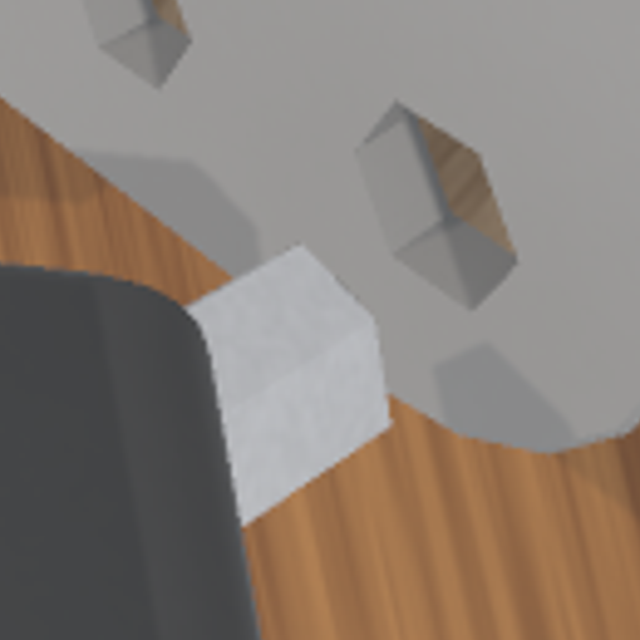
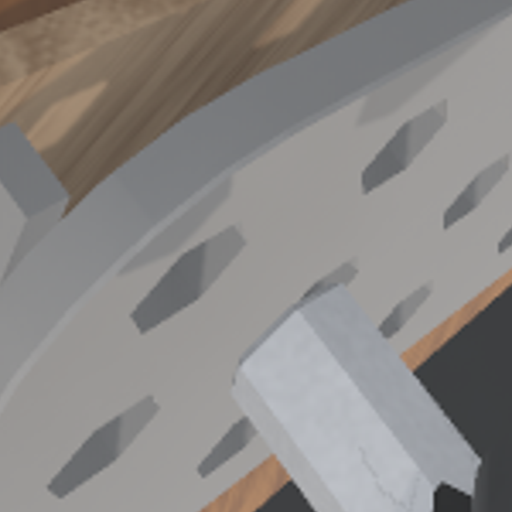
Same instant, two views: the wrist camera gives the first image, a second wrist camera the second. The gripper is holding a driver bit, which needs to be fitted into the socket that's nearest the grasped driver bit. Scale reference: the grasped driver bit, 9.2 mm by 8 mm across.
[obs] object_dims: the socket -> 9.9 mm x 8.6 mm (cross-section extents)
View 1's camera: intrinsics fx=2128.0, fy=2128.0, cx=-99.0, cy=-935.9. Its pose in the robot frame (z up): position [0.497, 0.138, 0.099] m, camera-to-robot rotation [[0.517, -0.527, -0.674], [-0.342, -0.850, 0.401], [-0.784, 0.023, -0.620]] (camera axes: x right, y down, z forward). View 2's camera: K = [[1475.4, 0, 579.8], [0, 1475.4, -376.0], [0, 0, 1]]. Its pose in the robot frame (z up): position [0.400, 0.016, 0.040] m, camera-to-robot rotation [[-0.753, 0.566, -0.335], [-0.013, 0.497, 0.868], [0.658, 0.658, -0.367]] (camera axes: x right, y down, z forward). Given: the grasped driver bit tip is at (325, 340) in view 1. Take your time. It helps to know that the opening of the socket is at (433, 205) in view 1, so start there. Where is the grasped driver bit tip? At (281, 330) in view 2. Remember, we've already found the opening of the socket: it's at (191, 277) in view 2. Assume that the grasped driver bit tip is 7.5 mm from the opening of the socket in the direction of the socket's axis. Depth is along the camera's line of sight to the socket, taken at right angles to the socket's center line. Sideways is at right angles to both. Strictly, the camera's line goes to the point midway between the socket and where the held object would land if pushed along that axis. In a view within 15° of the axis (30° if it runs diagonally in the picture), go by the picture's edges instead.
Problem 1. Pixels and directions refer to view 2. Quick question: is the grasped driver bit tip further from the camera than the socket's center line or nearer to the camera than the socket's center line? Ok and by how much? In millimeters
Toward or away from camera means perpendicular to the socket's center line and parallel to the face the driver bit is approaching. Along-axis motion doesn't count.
Nearer, 2.8 mm
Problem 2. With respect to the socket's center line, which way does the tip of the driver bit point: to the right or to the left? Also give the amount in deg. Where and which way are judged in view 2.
Right, 1°
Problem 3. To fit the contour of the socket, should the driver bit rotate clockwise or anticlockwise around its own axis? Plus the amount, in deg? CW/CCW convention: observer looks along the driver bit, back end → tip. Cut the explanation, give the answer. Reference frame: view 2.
Anticlockwise, 13°
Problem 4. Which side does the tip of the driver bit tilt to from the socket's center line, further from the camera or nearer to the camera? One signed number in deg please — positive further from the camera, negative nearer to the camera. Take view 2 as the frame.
-3
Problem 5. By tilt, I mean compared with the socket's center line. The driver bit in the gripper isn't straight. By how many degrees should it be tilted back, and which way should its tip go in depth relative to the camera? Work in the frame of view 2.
3°, tip away from the camera
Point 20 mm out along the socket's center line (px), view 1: (139, 409)
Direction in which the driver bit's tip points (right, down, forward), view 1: [0.79, -0.06, 0.60]
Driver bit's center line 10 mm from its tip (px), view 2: (380, 461)
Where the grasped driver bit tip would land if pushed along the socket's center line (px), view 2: (211, 241)
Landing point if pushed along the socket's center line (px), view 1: (426, 267)
